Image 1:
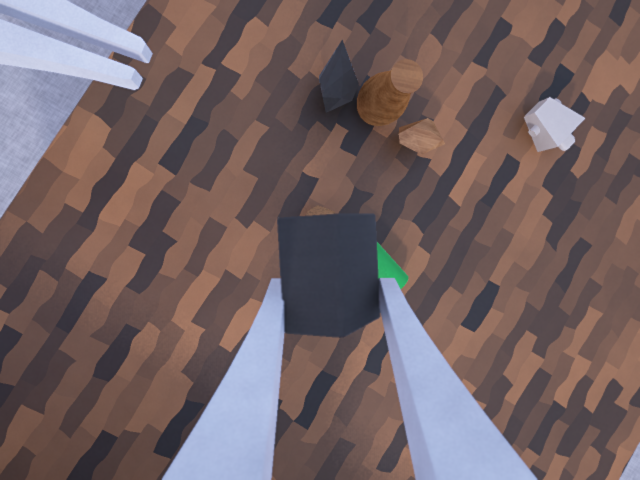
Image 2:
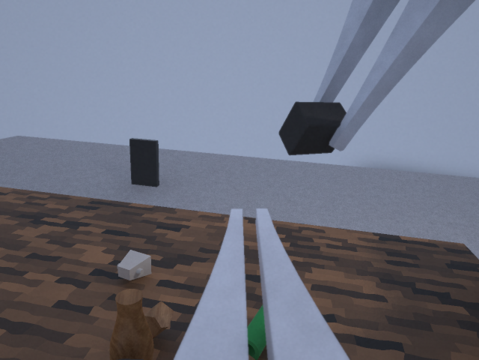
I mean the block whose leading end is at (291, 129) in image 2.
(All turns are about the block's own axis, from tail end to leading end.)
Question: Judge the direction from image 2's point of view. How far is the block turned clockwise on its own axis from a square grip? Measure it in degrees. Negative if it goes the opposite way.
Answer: 30
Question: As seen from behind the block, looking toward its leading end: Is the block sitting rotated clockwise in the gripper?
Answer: No
